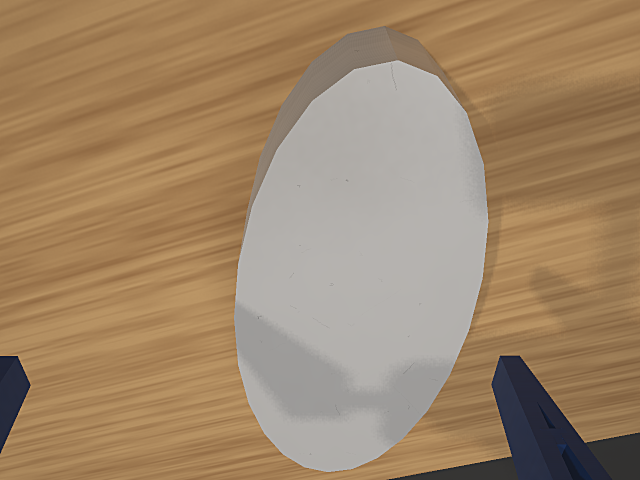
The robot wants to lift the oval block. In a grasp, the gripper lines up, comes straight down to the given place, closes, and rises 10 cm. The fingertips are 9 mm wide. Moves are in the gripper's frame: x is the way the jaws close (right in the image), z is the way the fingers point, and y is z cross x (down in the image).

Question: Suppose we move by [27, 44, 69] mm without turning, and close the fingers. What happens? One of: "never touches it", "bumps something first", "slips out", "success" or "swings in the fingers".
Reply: success

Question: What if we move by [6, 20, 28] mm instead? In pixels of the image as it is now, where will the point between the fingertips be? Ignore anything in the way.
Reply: [294, 339]

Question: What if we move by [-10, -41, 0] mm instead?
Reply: [194, 208]

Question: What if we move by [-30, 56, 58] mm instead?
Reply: [197, 348]
